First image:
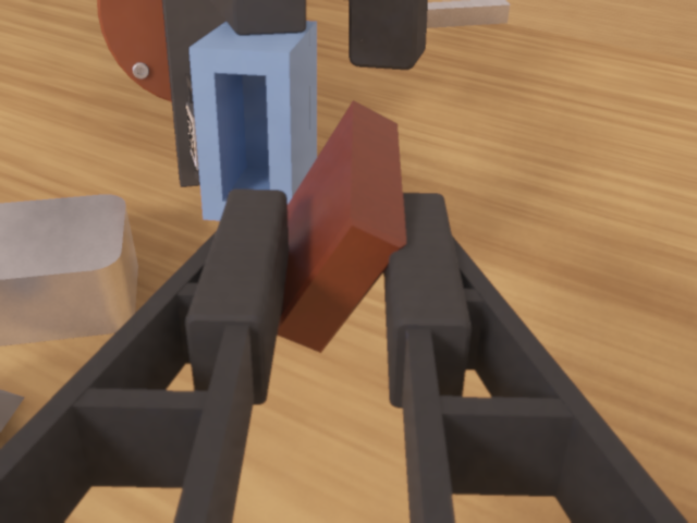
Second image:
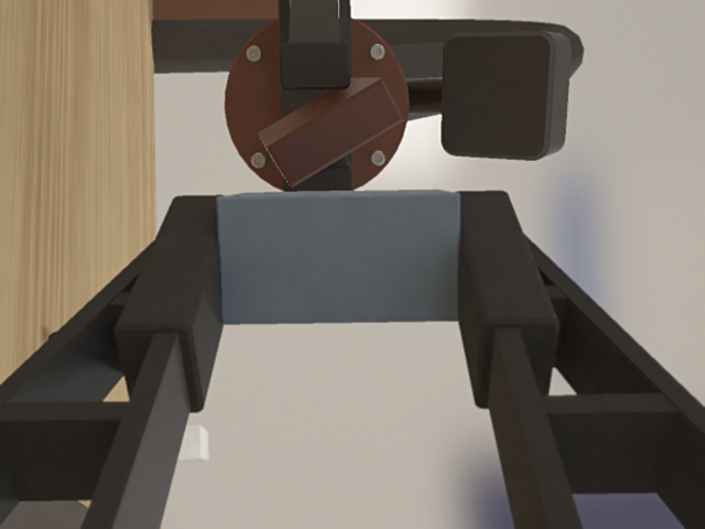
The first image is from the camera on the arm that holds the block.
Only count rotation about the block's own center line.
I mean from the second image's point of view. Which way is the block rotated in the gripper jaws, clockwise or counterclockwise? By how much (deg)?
29 degrees counterclockwise
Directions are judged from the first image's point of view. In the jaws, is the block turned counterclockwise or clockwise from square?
clockwise
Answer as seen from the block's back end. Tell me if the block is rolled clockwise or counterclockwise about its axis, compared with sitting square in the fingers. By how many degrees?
29 degrees clockwise
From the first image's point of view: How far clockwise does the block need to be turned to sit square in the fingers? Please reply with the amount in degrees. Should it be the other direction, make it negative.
-29
